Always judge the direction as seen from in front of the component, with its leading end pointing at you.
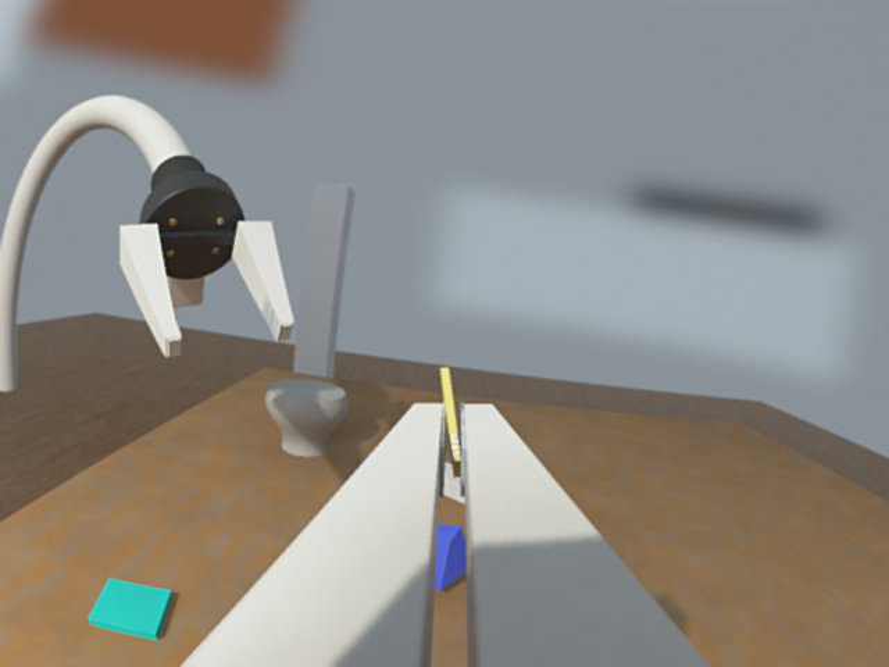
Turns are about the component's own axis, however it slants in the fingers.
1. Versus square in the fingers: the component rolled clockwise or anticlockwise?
clockwise

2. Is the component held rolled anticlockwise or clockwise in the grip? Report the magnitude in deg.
clockwise, 8°
